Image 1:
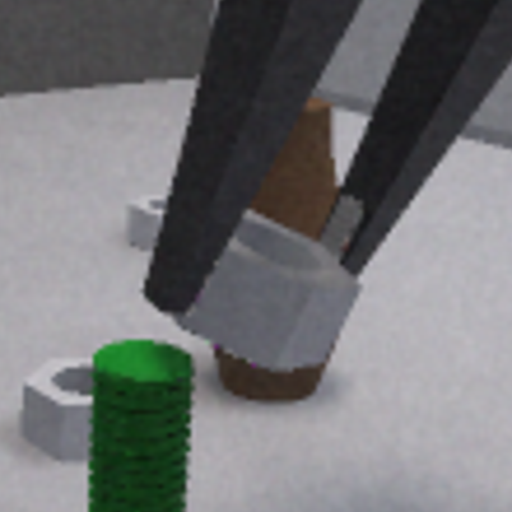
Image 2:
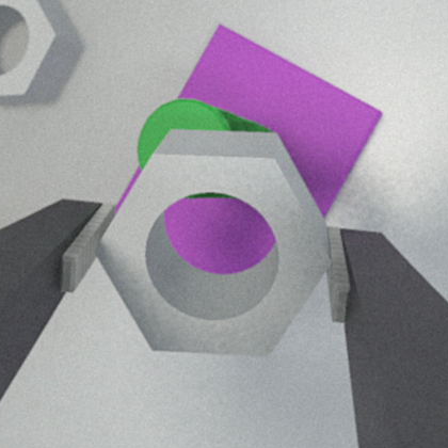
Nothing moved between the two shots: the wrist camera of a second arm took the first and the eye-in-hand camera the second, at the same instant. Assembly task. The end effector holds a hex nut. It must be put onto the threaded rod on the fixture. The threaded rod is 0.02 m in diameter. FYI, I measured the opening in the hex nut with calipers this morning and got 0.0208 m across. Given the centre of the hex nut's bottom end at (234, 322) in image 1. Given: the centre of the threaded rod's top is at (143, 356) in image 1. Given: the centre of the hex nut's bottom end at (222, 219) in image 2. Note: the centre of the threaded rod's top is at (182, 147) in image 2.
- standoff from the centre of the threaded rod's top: 7.5 mm
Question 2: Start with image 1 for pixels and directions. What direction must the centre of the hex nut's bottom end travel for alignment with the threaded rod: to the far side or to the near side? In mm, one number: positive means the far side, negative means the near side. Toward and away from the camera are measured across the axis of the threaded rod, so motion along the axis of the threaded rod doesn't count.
-1.3
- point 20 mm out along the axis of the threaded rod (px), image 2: (142, 140)
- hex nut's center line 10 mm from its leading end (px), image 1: (257, 277)
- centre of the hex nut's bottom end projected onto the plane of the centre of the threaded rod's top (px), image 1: (231, 359)
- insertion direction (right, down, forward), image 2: [0.24, 0.17, 0.96]
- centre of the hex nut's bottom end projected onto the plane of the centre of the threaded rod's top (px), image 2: (233, 217)
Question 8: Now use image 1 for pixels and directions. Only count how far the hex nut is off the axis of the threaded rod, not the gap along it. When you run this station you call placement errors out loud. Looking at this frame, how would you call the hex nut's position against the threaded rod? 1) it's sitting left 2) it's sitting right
2
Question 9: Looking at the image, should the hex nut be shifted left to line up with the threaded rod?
Yes
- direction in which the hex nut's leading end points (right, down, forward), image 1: [-0.41, 0.85, 0.33]
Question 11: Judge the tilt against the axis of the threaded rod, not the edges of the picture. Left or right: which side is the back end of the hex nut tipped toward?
Right
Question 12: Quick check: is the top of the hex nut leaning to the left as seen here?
No.
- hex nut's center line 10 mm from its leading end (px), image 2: (216, 240)
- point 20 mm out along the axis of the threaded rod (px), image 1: (148, 256)
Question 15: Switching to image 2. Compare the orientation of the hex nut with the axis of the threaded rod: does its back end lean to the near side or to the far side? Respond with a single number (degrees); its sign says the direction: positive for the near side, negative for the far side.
12
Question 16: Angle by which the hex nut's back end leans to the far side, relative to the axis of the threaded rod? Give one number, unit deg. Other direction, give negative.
-12
